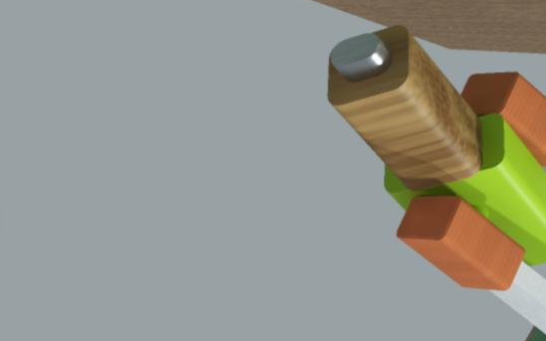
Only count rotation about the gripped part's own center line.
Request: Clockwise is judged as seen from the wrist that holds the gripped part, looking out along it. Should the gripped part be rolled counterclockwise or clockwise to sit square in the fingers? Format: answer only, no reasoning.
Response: Counterclockwise

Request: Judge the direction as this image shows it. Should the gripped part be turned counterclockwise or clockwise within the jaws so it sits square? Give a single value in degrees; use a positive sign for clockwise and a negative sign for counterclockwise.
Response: 26

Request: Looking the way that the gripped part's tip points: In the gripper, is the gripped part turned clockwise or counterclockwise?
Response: Clockwise

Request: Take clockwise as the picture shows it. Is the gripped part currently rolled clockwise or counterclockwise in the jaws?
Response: Counterclockwise
